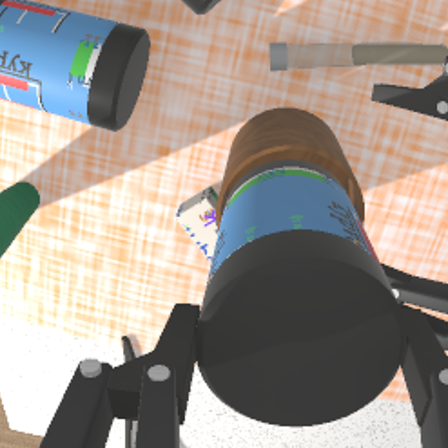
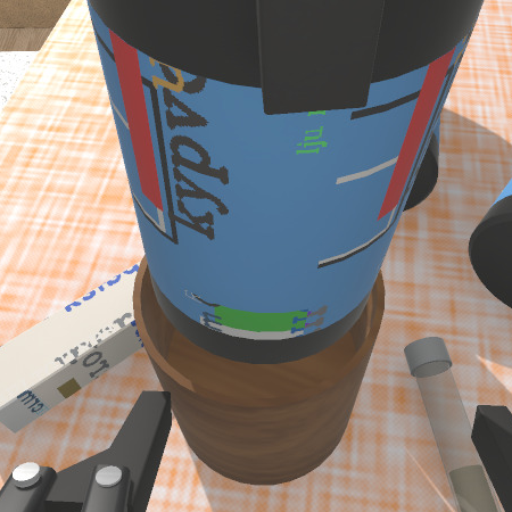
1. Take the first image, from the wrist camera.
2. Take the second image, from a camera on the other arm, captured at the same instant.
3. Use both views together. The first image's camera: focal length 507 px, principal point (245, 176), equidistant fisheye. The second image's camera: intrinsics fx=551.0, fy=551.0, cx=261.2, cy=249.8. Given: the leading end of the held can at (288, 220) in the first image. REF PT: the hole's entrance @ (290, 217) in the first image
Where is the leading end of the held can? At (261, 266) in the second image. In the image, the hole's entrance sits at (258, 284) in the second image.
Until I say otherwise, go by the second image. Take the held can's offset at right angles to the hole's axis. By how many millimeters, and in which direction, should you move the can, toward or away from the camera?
1.4 mm toward the camera

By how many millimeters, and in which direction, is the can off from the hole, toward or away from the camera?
1.4 mm away from the camera

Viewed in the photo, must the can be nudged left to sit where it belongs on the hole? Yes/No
Yes

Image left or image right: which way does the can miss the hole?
Image right

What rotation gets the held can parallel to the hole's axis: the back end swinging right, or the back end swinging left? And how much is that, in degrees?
3.3° left

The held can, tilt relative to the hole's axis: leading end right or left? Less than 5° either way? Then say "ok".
ok
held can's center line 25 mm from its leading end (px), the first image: (290, 246)
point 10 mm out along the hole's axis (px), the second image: (257, 261)
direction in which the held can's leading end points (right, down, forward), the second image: [-0.04, 0.58, 0.81]
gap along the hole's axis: 5.6 mm
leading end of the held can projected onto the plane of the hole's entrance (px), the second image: (262, 279)
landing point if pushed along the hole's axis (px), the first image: (287, 214)
